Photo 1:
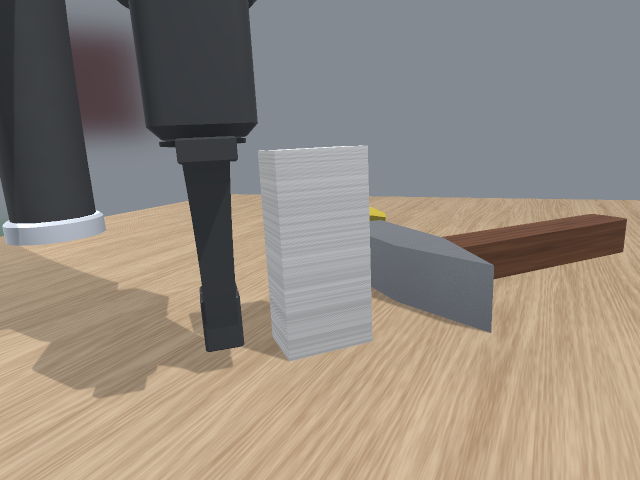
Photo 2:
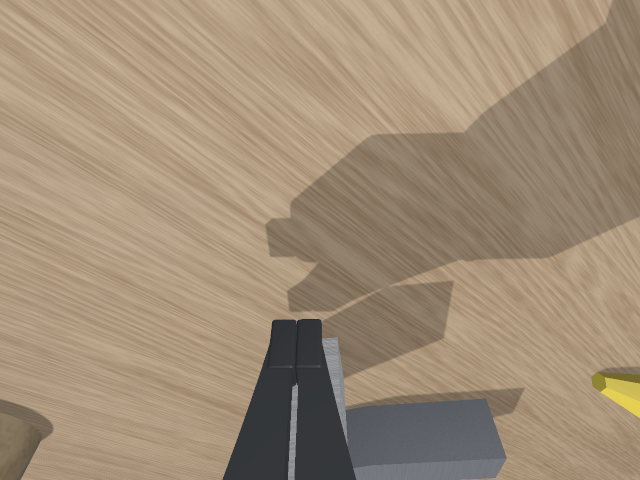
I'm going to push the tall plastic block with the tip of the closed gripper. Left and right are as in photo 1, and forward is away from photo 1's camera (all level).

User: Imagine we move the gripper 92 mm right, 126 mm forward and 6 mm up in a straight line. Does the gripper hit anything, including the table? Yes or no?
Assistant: Yes
